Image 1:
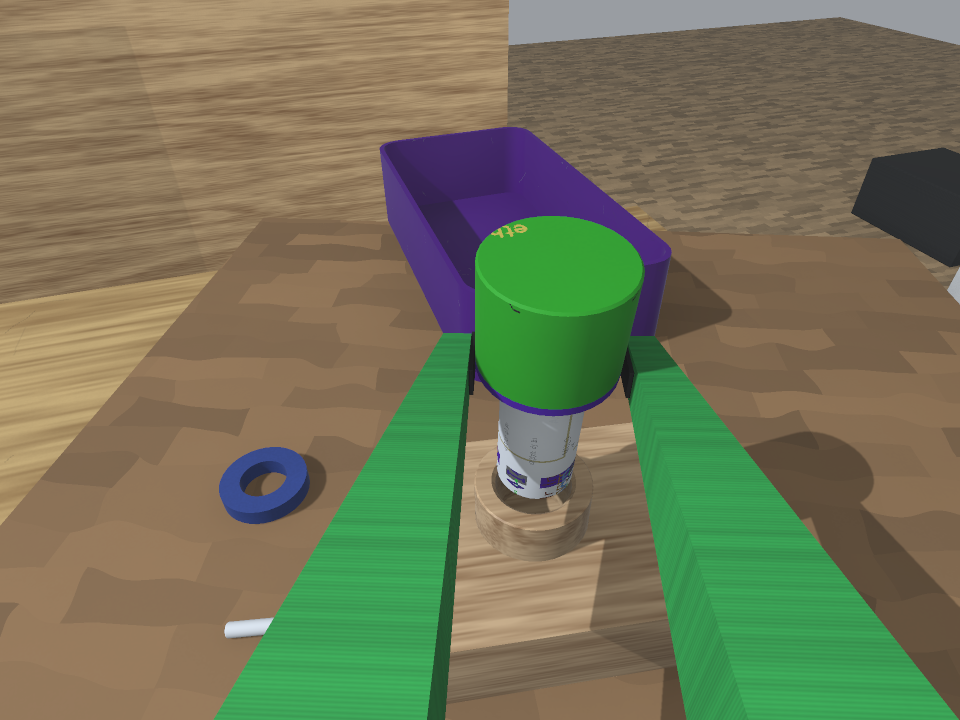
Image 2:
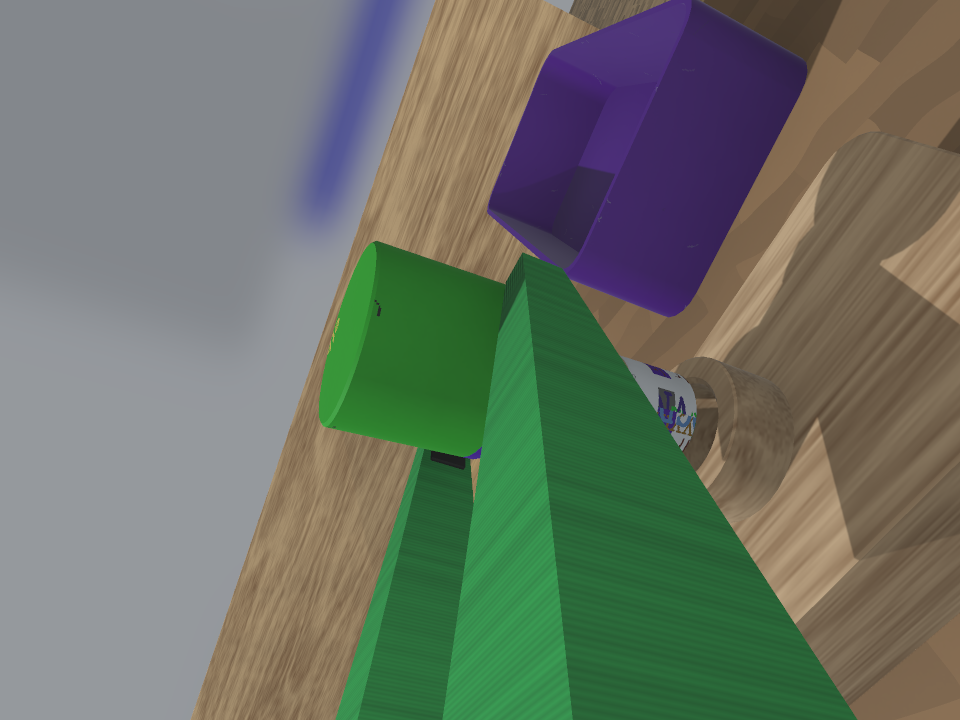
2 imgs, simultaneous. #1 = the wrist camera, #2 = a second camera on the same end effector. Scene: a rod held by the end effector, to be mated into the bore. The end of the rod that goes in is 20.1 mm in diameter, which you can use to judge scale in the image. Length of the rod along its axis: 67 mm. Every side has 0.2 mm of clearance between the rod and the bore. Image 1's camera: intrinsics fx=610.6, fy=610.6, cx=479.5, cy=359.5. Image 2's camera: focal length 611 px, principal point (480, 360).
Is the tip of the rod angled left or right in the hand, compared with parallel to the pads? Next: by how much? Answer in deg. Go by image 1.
Left, 2°

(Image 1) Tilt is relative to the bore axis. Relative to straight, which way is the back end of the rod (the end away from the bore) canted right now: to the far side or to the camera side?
Camera side

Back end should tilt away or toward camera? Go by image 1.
away

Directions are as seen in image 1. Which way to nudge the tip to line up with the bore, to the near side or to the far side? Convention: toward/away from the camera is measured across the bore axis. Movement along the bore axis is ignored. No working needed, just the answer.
Near side

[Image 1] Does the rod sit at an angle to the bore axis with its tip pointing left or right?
Left

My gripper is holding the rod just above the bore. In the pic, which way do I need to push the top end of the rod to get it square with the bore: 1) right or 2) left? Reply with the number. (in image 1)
2
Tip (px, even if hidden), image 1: (534, 468)
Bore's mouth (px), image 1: (533, 479)
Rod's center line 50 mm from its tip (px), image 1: (551, 328)
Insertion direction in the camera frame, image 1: [0.01, 0.78, 0.62]
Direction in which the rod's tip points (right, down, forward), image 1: [-0.01, 0.71, 0.70]
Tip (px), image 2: (665, 421)
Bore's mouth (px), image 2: (679, 429)
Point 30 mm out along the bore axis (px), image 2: (550, 386)
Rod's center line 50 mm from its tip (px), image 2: (441, 358)
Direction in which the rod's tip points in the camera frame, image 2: [0.90, 0.26, 0.36]
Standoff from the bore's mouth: 3.1 mm
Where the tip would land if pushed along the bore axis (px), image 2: (678, 425)
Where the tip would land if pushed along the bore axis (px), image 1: (533, 476)

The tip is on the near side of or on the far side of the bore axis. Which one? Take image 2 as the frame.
Far side

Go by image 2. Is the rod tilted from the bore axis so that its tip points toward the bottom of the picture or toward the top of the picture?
Up
